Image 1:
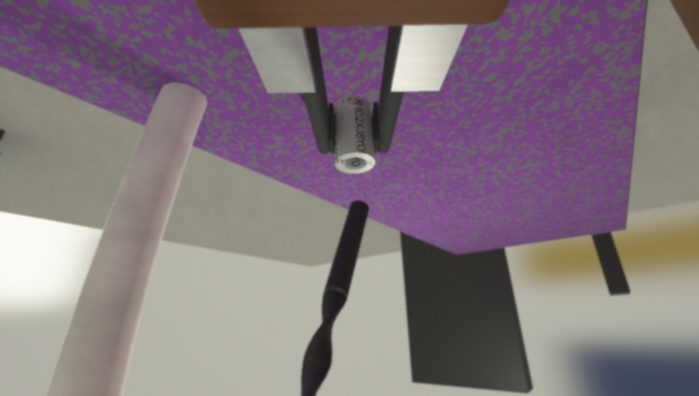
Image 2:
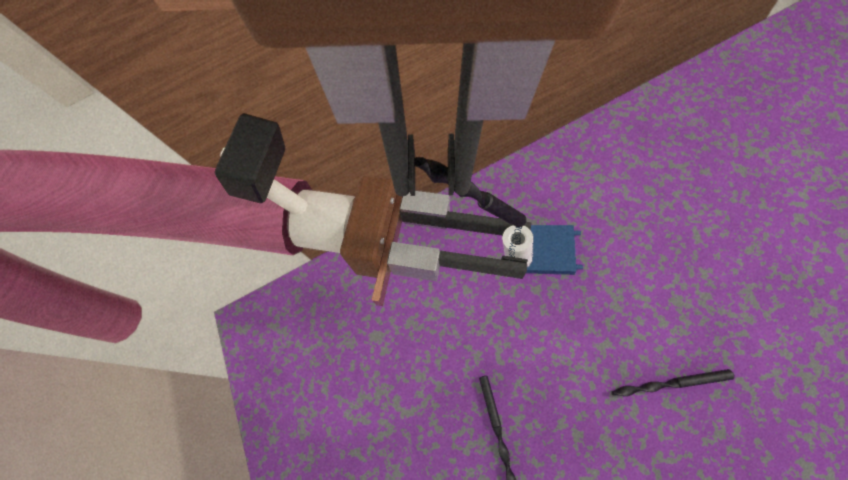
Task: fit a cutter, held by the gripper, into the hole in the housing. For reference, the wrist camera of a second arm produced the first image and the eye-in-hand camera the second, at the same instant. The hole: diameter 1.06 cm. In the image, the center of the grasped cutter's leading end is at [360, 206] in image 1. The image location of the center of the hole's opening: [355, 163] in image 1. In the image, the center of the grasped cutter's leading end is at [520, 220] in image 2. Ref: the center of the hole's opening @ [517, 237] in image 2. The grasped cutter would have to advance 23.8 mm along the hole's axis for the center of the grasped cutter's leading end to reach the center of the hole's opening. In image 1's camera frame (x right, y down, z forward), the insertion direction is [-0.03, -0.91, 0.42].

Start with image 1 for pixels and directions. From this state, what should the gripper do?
Tilt the cutter's tail end 13.3° right and 21.9° to the far side, pivoting on its leading end. Shift the cutter 2 mm left and 2 mm to the near side. Then guide it straight in.
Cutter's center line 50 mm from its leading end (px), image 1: [335, 294]
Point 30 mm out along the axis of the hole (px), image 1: [357, 216]
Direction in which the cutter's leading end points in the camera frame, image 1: [0.22, -0.68, 0.70]
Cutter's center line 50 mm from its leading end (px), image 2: [484, 200]
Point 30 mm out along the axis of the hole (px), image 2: [516, 218]
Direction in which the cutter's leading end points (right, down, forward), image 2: [0.59, 0.19, 0.78]
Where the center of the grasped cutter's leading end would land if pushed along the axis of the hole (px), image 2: [520, 236]
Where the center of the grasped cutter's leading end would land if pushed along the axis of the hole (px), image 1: [357, 165]

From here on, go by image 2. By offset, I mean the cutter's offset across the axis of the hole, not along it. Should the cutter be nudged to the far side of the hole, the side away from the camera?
No

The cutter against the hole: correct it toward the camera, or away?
toward the camera
